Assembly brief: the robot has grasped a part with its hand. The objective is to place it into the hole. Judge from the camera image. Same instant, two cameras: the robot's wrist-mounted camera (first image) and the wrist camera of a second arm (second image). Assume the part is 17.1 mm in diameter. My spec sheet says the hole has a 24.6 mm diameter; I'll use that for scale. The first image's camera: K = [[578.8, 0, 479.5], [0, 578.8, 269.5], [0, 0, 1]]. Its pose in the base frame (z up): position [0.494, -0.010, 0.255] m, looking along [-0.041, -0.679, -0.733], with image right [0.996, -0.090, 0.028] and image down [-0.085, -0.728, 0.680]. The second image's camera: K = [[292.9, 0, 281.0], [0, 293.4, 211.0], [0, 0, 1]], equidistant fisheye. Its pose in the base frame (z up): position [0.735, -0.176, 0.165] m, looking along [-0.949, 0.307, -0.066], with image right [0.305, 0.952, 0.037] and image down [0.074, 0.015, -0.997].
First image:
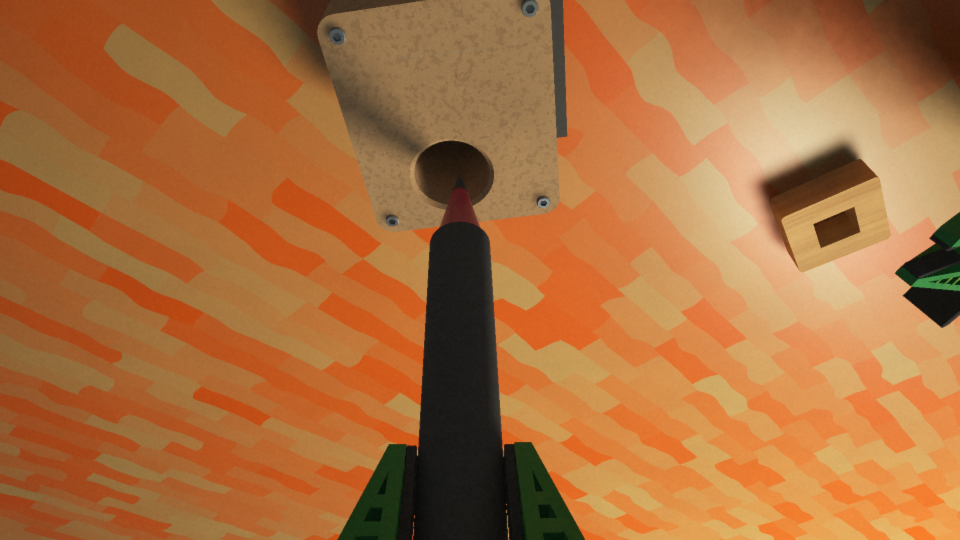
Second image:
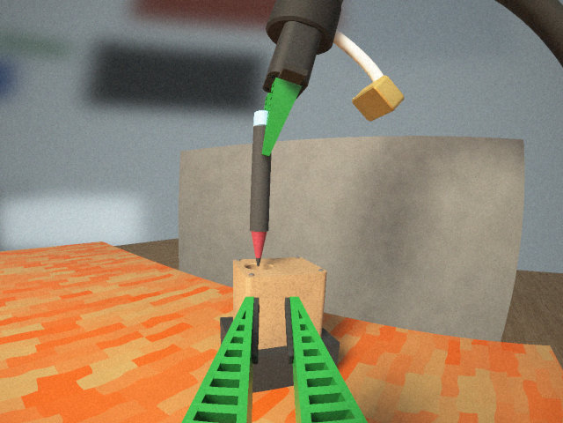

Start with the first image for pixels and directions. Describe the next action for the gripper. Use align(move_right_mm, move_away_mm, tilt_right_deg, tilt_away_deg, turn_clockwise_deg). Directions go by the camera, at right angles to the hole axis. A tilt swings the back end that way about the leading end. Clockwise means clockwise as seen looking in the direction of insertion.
align(-2.5, -0.9, 0, 0, 0)
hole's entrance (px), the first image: (452, 176)
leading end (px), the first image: (459, 179)
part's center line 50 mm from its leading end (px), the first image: (460, 287)
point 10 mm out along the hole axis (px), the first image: (451, 194)
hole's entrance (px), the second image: (258, 266)
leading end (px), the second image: (258, 266)
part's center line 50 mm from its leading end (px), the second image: (259, 211)
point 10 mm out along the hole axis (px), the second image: (259, 255)
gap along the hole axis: 0 mm
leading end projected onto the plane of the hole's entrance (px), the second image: (258, 266)
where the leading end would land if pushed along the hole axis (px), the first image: (459, 178)
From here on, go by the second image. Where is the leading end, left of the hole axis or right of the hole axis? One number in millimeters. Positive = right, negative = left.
-1
